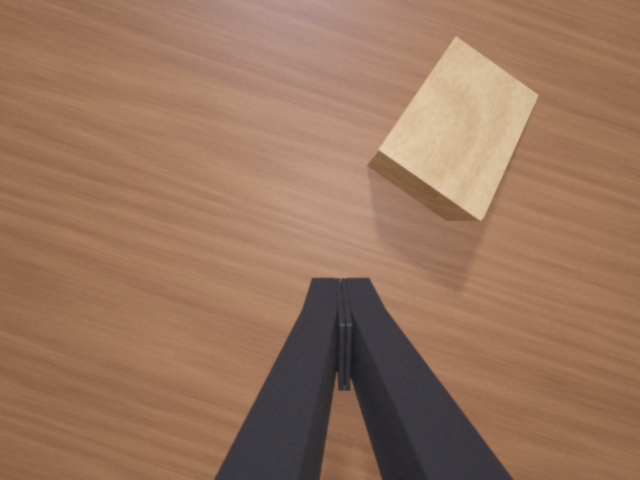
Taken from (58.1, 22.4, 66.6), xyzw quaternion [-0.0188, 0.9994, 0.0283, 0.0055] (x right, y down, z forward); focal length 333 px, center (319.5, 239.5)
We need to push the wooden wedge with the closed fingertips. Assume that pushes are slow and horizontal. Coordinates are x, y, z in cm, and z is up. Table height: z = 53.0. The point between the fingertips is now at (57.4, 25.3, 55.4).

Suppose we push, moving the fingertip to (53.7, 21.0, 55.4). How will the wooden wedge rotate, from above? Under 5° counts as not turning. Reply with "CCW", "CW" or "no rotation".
CCW

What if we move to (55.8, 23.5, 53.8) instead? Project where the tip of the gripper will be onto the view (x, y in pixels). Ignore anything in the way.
(382, 250)
